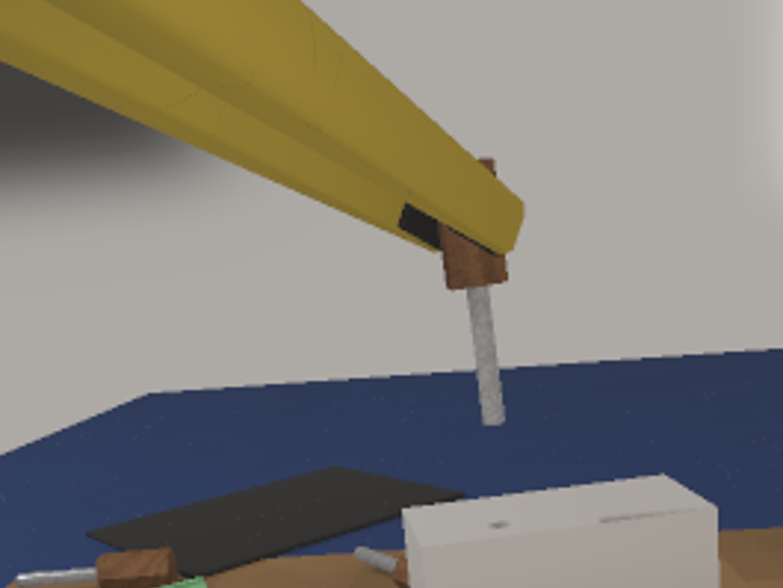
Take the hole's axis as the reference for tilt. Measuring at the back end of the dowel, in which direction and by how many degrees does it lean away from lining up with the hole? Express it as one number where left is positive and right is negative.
+3°
